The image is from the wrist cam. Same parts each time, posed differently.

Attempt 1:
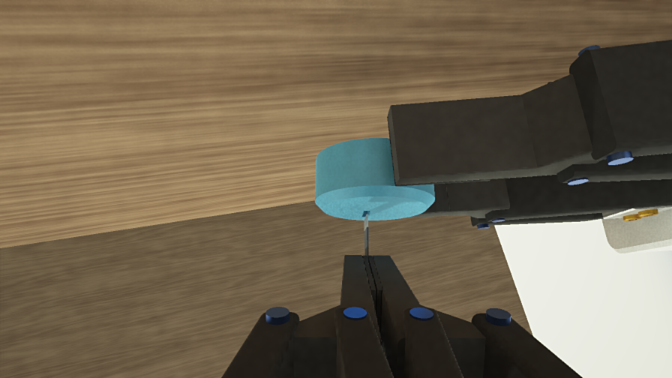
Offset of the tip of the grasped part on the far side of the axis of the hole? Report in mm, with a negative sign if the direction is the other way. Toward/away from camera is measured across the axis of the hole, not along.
0.0
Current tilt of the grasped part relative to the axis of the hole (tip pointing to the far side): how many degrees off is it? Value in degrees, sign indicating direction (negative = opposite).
0.0
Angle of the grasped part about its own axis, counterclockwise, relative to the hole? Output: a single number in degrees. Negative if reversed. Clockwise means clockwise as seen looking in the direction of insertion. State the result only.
0.0
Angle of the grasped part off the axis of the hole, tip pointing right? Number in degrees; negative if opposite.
0.0
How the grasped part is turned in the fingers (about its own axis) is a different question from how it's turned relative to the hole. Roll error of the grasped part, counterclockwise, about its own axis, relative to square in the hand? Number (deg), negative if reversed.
0.0
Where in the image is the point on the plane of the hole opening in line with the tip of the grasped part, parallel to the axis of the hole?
(366, 214)
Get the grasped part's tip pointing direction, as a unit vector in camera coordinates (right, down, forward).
[0.01, -0.96, 0.28]

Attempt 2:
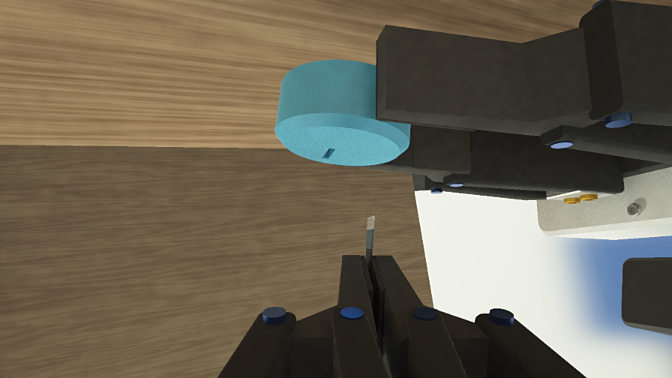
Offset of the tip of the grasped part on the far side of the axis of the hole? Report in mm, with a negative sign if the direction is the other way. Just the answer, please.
14.9
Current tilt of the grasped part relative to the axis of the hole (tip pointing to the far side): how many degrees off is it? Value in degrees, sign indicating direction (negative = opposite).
-3.9
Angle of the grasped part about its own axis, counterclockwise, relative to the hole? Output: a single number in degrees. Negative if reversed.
6.9
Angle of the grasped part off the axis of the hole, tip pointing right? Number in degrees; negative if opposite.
-1.6
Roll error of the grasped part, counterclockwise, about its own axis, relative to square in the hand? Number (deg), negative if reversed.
-5.3
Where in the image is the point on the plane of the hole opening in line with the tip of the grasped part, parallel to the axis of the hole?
(374, 172)
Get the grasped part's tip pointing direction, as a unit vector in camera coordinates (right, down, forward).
[0.07, -0.99, 0.15]
